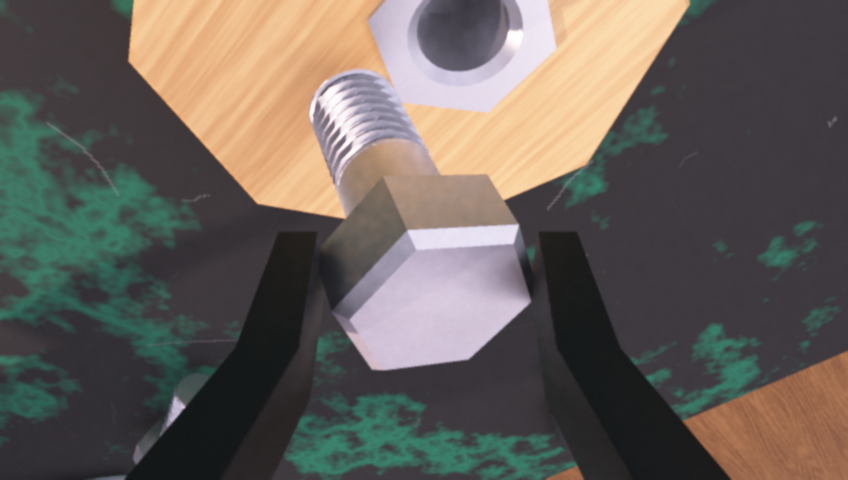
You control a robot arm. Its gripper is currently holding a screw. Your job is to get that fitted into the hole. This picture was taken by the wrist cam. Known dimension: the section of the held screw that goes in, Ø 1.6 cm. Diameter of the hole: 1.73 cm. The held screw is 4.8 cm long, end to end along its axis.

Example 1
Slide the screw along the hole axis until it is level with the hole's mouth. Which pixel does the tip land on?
[349, 74]
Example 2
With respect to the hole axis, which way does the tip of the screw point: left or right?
left
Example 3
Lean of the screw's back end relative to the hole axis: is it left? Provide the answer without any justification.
no
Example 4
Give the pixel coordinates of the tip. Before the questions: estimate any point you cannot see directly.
[353, 107]
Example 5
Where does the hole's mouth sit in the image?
[465, 35]
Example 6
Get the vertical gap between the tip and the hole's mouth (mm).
10.5
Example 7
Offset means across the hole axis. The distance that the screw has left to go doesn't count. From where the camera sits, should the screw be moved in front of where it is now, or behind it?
in front
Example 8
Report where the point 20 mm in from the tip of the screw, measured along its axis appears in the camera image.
[384, 175]
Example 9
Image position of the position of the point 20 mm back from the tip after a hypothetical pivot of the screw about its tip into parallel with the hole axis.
[361, 180]
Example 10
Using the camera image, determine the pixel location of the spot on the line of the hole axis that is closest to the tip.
[476, 66]
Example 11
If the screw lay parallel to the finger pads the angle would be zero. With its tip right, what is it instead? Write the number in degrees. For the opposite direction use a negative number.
-18
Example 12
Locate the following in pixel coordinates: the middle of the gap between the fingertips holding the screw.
[427, 259]
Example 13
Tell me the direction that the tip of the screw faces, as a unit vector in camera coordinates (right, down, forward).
[-0.31, -0.66, 0.68]
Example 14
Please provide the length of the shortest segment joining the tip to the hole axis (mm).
22.4
